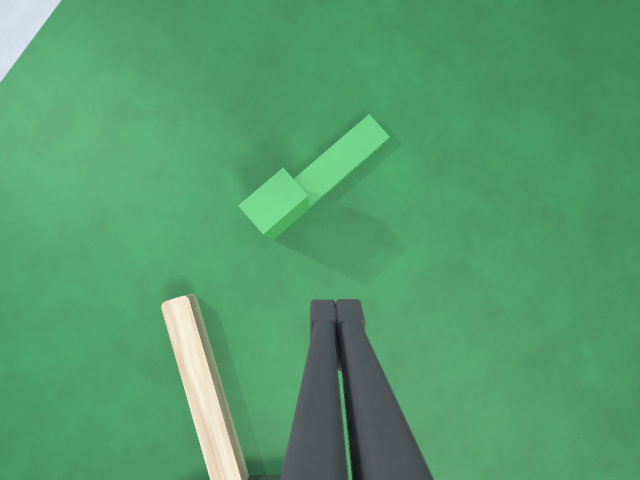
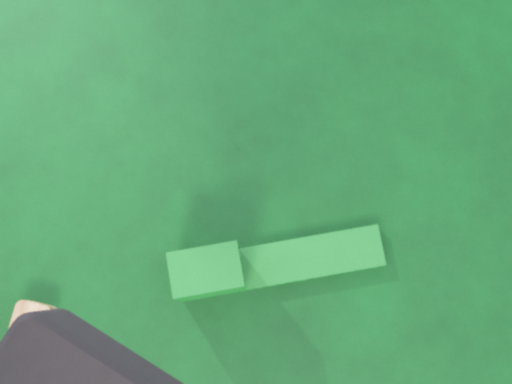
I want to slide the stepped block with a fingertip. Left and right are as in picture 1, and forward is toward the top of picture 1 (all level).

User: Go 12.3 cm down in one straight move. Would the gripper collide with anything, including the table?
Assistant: No.
